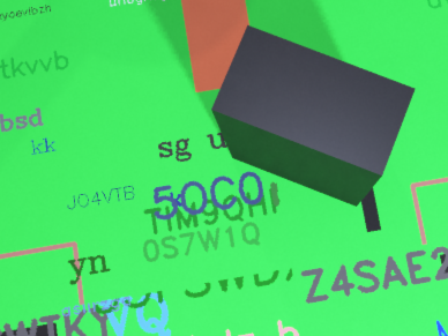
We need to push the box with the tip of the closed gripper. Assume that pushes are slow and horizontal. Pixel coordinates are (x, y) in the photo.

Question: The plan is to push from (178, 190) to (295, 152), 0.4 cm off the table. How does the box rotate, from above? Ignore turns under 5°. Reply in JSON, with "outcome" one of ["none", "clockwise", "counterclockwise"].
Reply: {"outcome": "clockwise"}
